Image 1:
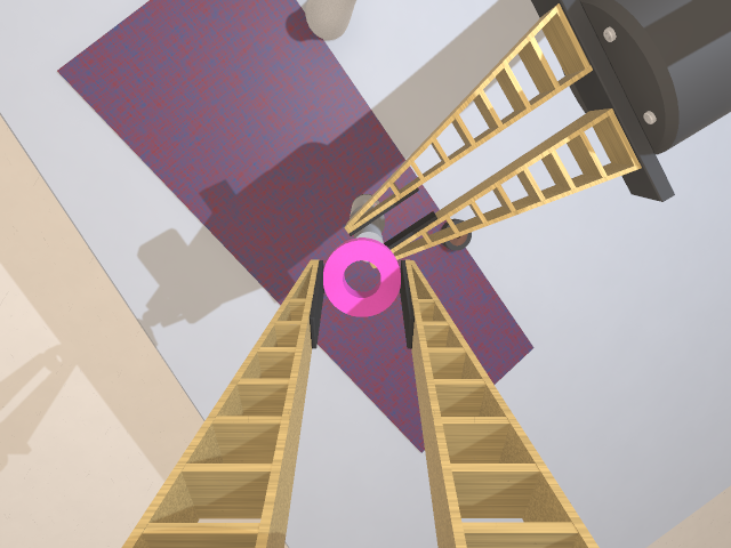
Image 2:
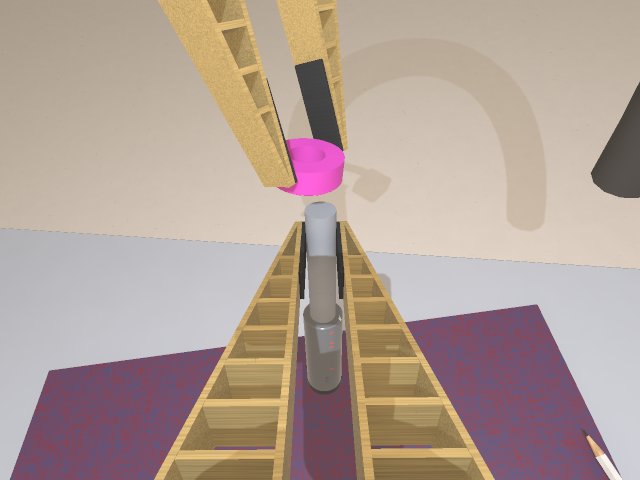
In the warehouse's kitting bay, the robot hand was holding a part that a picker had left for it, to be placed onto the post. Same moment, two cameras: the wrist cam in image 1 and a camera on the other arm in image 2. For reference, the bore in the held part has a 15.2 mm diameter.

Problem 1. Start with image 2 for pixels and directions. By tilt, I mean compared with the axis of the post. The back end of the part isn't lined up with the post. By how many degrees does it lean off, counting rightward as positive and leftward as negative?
+5°
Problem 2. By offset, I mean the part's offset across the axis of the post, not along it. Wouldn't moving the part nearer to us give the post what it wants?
Yes
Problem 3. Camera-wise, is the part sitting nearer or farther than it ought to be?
farther
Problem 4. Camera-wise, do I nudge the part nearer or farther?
nearer
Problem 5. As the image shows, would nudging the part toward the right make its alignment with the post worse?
No
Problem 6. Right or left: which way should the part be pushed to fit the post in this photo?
It should be pushed to the right.
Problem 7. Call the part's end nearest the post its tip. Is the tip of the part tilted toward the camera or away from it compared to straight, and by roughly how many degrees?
Away from the camera, 2°
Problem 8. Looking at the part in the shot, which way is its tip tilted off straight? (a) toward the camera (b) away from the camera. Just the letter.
b
